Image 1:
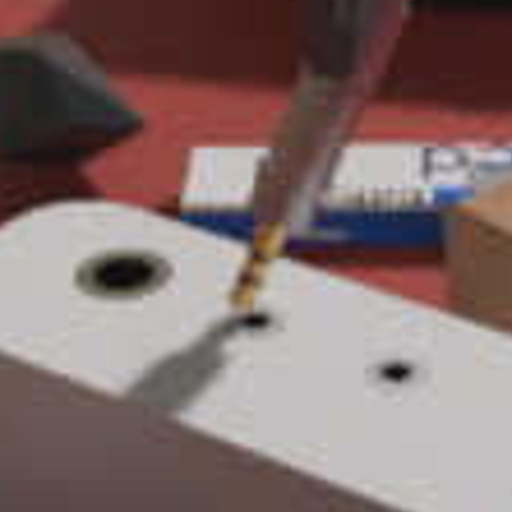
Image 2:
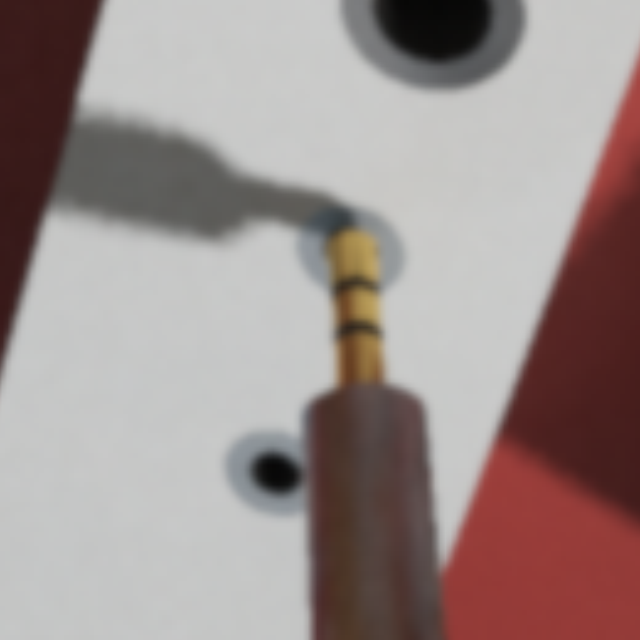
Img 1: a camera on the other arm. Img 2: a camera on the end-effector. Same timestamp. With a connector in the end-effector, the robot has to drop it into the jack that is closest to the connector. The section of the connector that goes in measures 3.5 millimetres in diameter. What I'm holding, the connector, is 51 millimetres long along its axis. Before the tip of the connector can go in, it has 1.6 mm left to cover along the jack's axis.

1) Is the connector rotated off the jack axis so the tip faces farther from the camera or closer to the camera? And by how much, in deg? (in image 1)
3° closer
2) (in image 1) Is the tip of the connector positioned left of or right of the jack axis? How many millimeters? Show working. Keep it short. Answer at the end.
Tip at (238, 306), jack at (254, 321)
Gap along the axis ≈ 1.6 mm
Pushed straight in, it lands at (239, 317)
Its miss has a component of 15.4 px left
Scale that way ≈ 7.98 px/mm
Offset = 15.4 / 7.98 = 1.9 mm
Final answer: 1.9 mm left
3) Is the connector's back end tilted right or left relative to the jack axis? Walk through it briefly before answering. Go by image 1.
Tip at (238, 306)
30 mm back along its center line: (328, 101)
If it were straight, that would be at (226, 93)
The difference has a component of 102.2 px right
At about 8.38 px/mm, that's 102.2 / 8.38 = 12.2 mm
Its back end leans asin(12.2 / 30) = 24° that way, so its tip points left
Final answer: right
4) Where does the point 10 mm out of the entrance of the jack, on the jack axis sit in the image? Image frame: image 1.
(251, 253)
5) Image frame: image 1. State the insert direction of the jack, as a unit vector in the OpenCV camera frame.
[0.02, 0.88, 0.48]
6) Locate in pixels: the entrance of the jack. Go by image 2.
(351, 251)
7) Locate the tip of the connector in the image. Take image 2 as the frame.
(351, 239)
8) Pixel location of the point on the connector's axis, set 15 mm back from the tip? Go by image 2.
(364, 429)
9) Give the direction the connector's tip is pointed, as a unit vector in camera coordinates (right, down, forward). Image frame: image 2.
[-0.04, -0.68, 0.73]
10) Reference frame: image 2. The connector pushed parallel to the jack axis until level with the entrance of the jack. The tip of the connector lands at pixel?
(355, 226)
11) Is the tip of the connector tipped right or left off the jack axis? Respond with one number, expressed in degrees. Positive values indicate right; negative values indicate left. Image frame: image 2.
-16
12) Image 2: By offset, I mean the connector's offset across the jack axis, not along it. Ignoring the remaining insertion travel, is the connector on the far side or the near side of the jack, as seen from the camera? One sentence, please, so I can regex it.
It is on the near side.
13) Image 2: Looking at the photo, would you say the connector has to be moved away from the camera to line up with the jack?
Yes
